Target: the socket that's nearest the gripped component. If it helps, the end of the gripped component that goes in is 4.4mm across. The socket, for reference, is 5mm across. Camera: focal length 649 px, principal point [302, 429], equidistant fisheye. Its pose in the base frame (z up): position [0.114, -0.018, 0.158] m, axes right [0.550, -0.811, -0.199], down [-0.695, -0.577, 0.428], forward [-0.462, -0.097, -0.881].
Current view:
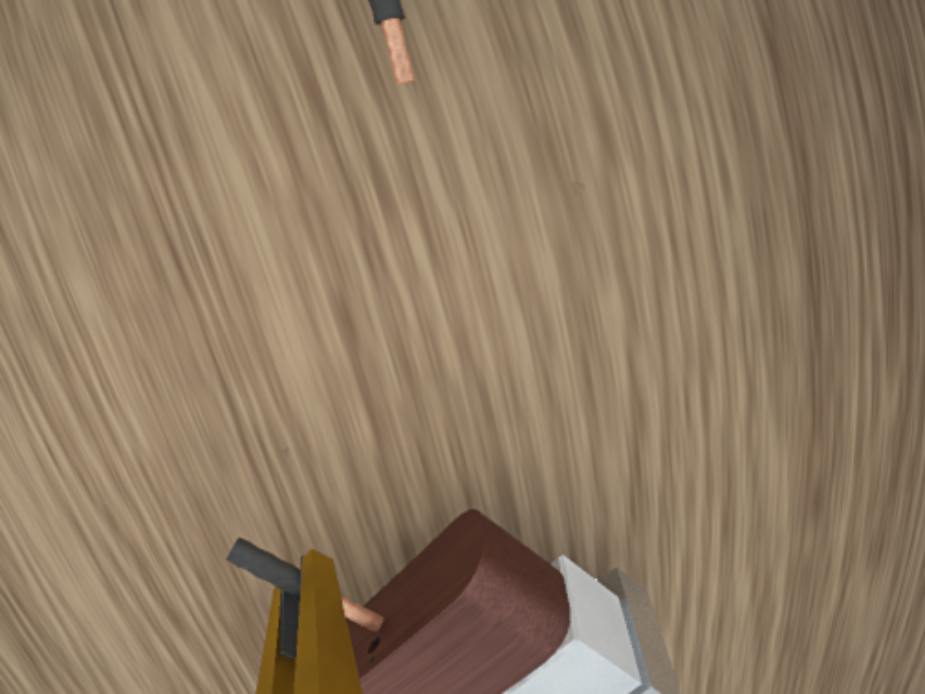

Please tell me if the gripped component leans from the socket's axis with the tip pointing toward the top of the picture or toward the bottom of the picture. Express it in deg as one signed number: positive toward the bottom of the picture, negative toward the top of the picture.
-6
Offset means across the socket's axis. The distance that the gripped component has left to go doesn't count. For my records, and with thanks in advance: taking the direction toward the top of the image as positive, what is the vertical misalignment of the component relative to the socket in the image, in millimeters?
+5 mm
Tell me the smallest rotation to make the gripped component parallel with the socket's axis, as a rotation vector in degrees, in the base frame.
[4, 0, -10]
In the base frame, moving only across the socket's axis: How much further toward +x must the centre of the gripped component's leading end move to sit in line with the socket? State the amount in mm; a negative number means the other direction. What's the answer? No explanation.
-3
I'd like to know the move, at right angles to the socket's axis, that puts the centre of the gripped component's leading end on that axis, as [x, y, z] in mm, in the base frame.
[-2.9, 0.0, 4.9]
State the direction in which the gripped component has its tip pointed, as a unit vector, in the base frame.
[0.18, -0.98, 0.06]
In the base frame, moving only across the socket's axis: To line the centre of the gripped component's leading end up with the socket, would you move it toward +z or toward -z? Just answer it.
+z
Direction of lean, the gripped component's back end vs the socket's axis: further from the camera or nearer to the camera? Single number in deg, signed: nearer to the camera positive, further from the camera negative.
-9
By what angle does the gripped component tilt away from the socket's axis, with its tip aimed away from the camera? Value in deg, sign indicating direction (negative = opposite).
-9
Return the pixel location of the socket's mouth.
[373, 645]
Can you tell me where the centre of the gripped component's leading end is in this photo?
[379, 624]
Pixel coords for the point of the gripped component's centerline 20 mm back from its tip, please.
[311, 589]
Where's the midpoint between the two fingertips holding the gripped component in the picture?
[302, 570]
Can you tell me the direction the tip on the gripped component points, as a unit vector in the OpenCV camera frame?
[0.88, 0.47, -0.04]
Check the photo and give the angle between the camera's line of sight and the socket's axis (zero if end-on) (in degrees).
68
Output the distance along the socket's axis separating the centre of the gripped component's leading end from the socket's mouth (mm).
1
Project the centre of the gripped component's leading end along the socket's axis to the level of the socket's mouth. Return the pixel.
[382, 626]
